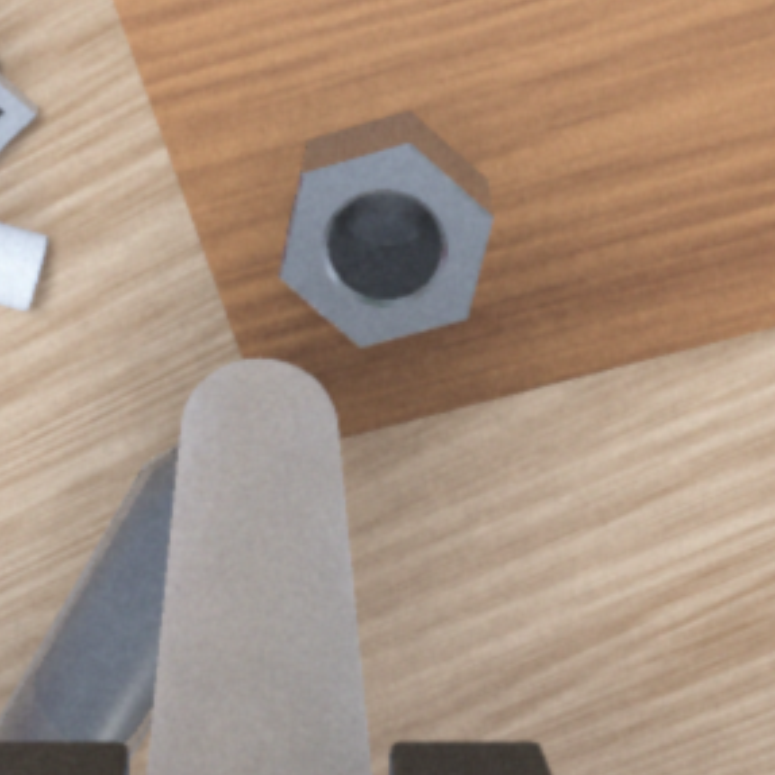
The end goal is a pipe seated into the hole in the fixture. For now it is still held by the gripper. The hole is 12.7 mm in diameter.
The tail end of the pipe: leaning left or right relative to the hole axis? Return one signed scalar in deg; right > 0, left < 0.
5
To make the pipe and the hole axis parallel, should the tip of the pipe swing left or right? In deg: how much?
right, 5°
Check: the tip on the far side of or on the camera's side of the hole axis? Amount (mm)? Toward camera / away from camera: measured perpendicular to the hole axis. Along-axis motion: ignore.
camera's side, 6.6 mm
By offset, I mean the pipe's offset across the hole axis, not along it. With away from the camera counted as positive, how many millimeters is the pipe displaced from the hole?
-6.6 mm
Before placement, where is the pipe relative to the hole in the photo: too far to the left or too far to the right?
It's too far to the left.
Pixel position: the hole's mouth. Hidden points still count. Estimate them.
[384, 248]
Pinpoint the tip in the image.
[259, 430]
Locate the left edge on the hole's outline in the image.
[327, 242]
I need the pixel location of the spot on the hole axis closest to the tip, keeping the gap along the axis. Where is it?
[373, 524]
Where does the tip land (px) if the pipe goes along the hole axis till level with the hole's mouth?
[305, 182]
